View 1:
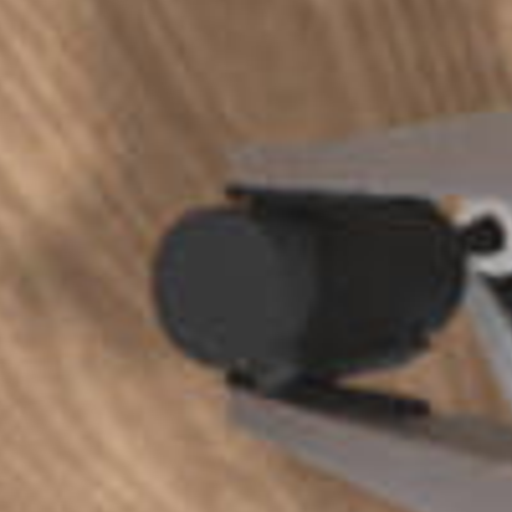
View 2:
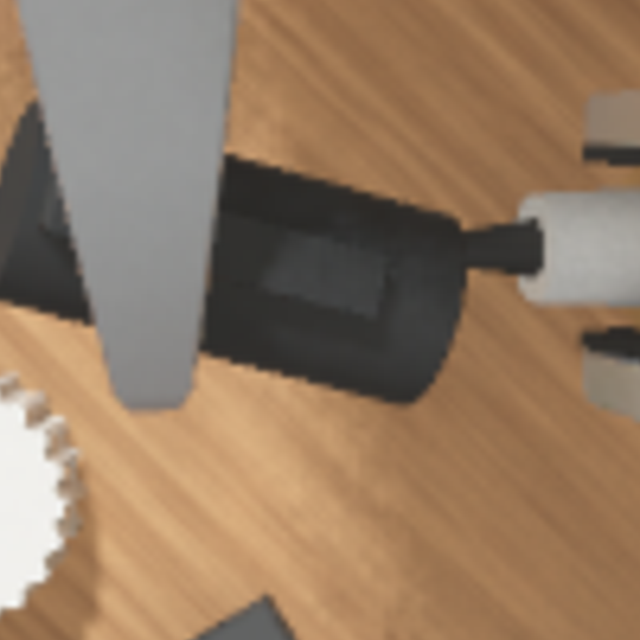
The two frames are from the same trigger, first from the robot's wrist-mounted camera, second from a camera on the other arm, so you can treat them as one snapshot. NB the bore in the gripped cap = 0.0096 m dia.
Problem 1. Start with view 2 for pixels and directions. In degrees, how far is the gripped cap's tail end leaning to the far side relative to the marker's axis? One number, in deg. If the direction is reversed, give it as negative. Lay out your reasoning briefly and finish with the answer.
If it were straight, the gripped cap would be seen about 70° from end-on
It's seen about 71° from end-on
Its tail end leans 71 - 70 = 1° to the far side, so its leading end points to the near side
Answer: 1
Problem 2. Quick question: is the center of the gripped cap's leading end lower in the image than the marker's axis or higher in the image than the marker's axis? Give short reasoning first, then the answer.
Leading end at [428, 311], marker at [459, 248]
Gap along the axis ≈ 2.1 mm
Pushed straight on, it lands at [456, 310]
Its miss has a component of 62.1 px toward the bottom of the picture
Scale that way ≈ 14.75 px/mm
Offset = 62.1 / 14.75 = 4.2 mm
Answer: Lower
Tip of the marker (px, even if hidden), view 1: [449, 246]
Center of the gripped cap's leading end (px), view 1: [404, 267]
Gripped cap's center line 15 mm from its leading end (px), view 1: [315, 276]
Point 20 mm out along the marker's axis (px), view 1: [293, 290]
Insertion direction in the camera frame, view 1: [0.82, -0.16, 0.55]
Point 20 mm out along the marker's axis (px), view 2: [173, 251]
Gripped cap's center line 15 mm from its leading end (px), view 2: [221, 255]
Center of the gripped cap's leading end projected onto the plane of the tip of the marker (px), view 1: [419, 262]
